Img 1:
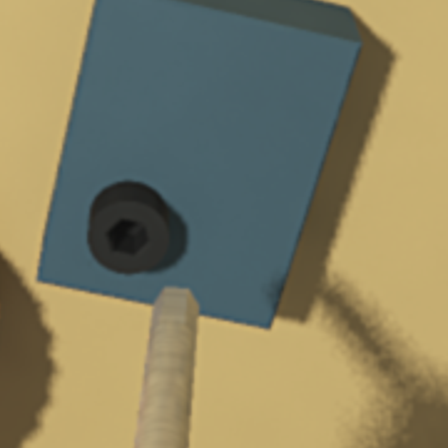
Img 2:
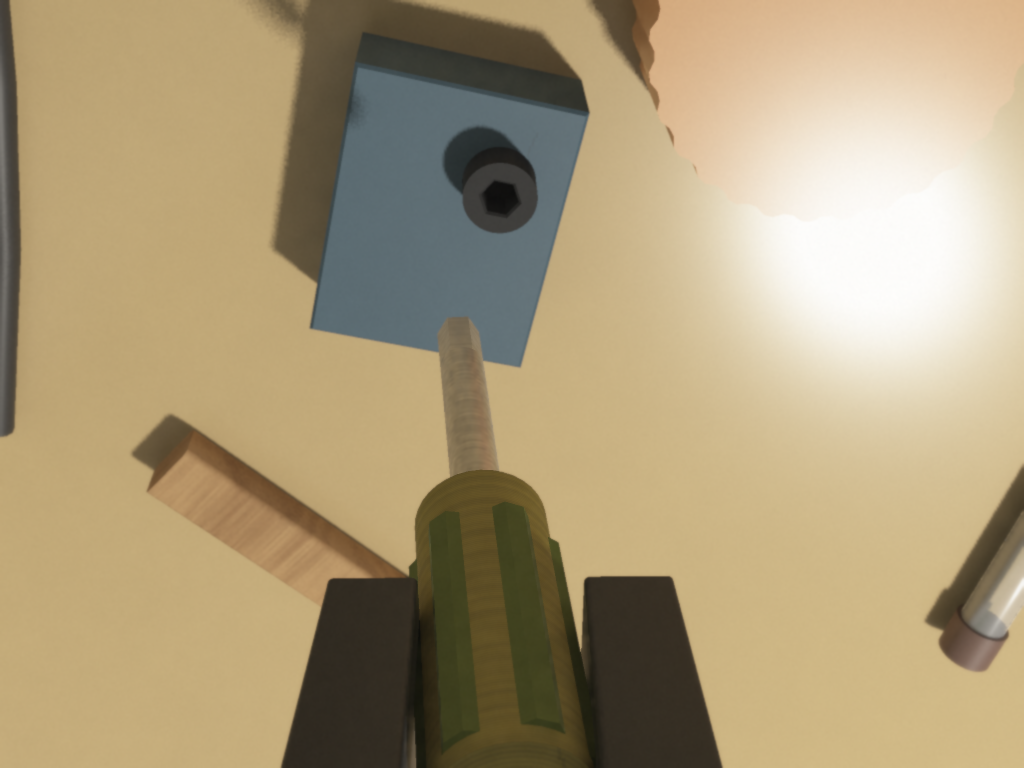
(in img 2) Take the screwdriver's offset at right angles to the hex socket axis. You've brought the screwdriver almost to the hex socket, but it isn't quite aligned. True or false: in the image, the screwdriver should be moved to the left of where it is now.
False
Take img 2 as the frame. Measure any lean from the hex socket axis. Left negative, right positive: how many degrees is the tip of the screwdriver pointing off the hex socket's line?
-4°
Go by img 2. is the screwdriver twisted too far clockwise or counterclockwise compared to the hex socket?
counterclockwise
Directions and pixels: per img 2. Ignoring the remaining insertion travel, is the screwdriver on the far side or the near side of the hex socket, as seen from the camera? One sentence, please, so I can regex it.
It is on the far side.
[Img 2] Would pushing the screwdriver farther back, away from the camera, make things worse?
Yes
